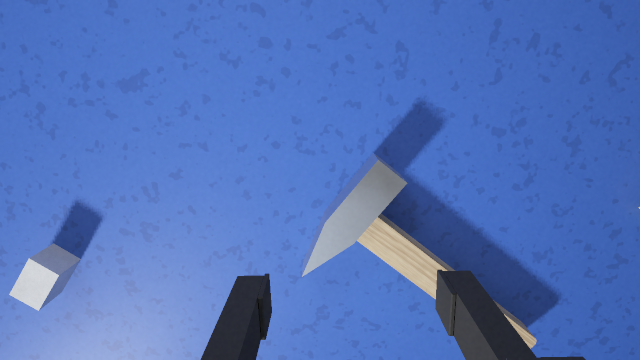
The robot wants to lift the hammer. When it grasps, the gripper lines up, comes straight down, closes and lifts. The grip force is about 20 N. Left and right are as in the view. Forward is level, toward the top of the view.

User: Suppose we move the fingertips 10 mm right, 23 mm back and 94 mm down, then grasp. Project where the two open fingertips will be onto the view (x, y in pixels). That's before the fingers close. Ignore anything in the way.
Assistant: (305, 248) and (409, 246)

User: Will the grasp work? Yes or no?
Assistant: No

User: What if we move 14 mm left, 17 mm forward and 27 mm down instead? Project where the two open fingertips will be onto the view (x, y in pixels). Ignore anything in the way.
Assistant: (249, 231) and (395, 227)

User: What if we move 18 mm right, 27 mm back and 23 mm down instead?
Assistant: (312, 314) and (453, 311)

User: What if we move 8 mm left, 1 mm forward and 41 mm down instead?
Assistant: (266, 249) and (399, 246)

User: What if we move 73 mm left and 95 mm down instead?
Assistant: (183, 216) and (288, 213)
